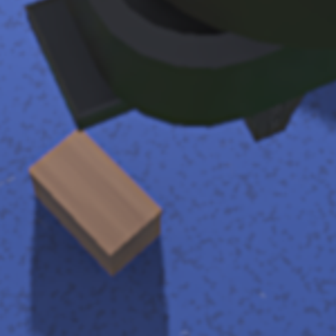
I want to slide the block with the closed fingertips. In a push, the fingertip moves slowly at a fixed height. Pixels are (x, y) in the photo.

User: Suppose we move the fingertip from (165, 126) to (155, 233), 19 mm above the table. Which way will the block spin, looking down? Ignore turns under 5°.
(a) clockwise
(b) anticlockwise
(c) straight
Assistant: a

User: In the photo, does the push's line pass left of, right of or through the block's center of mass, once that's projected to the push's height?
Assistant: Right of it
